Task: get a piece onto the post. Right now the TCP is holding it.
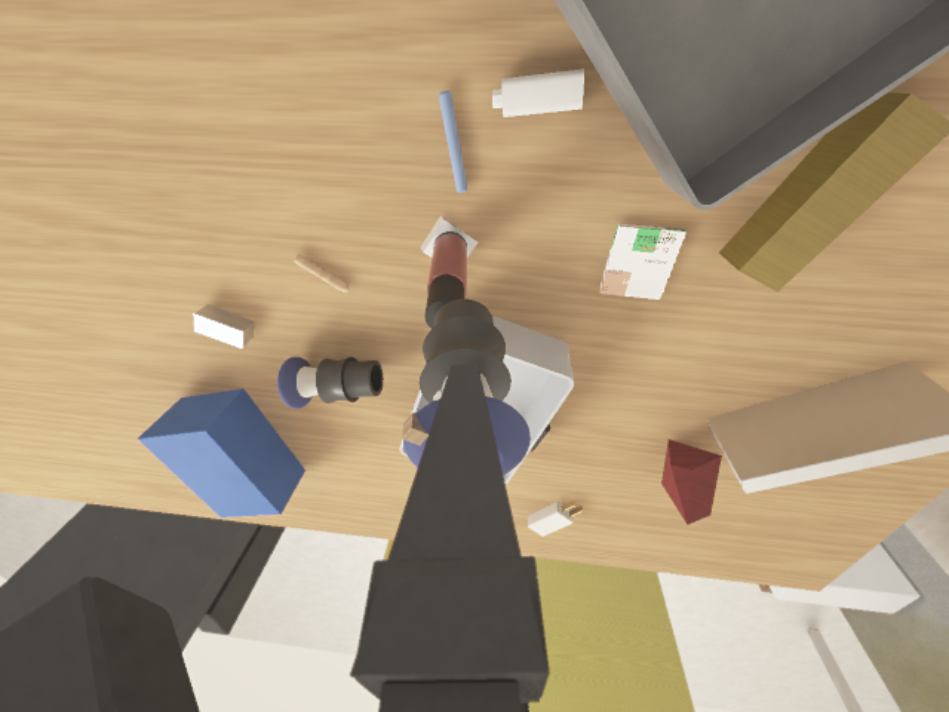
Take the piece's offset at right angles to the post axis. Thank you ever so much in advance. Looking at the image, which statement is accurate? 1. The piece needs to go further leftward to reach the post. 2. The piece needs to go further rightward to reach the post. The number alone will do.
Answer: 1
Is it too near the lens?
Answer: Yes
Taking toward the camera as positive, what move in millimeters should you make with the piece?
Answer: -3.5 mm
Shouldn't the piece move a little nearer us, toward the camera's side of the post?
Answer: No
